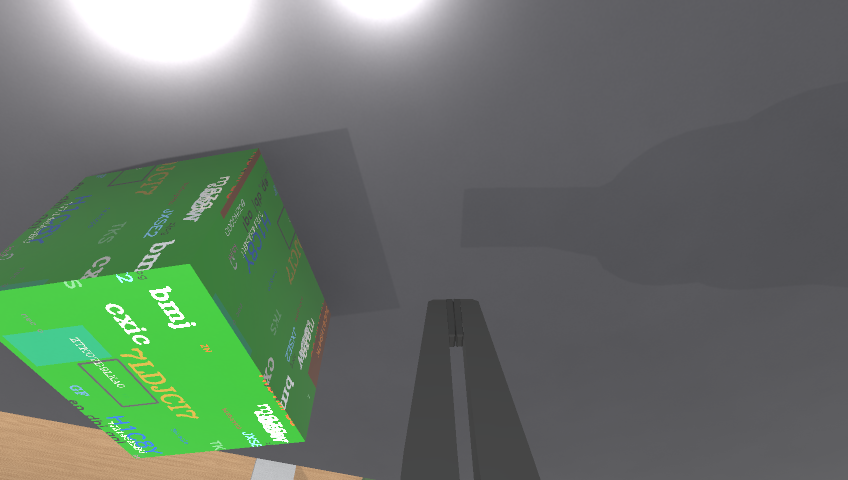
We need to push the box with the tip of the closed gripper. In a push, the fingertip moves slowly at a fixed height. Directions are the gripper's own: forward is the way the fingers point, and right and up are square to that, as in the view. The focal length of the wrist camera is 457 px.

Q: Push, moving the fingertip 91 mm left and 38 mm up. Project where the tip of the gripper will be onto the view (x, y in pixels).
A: (116, 206)

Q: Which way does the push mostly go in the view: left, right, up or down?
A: left

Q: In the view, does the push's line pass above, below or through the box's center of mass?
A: Above it

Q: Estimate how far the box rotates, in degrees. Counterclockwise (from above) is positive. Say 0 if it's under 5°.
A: 39

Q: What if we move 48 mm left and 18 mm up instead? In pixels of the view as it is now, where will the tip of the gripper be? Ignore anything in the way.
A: (291, 261)

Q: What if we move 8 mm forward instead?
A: (451, 288)

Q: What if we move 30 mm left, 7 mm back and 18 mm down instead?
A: (362, 356)

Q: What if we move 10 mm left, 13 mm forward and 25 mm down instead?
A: (421, 325)

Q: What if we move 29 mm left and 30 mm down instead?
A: (369, 362)
